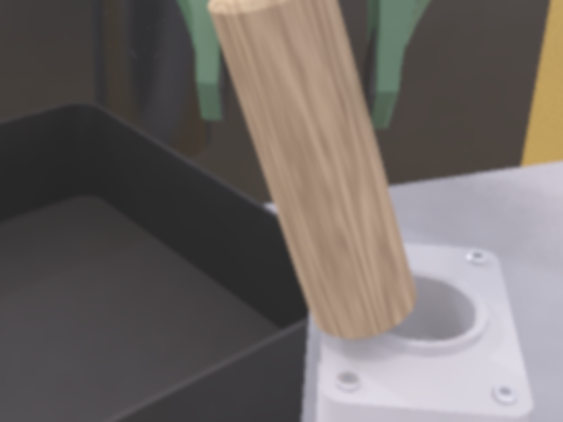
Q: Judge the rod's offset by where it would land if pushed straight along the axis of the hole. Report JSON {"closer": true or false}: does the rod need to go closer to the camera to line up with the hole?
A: {"closer": false}
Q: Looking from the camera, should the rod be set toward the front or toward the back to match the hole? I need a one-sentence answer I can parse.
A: It should be set toward the back.
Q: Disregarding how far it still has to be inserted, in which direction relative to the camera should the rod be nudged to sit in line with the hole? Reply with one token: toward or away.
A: away
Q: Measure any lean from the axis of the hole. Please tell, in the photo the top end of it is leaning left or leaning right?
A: left
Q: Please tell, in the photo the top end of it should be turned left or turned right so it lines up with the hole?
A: right
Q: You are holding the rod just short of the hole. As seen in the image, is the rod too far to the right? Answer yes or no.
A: No
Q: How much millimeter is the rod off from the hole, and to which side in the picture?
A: 11.3 mm to the left
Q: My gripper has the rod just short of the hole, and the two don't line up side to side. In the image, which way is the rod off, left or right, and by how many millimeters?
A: Left, 11.3 mm
